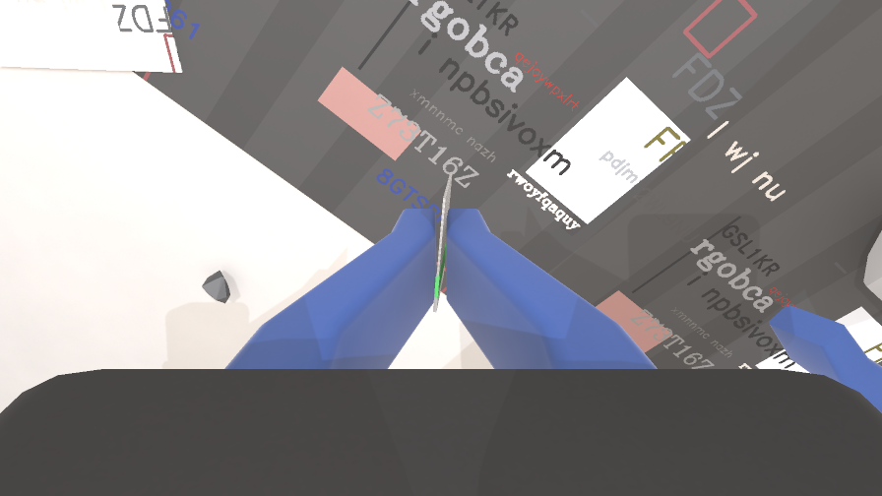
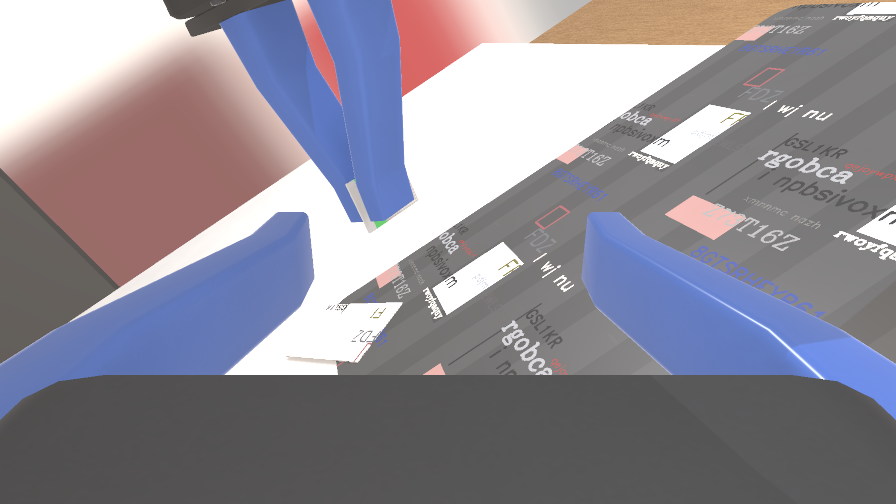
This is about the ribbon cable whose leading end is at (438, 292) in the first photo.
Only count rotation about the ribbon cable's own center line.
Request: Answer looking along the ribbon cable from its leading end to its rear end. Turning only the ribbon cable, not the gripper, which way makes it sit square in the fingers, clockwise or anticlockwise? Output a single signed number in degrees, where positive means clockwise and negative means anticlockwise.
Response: 5

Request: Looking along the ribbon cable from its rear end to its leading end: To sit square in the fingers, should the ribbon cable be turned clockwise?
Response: no

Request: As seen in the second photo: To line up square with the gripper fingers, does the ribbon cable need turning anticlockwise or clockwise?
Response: clockwise

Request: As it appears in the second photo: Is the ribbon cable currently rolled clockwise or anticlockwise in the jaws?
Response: anticlockwise
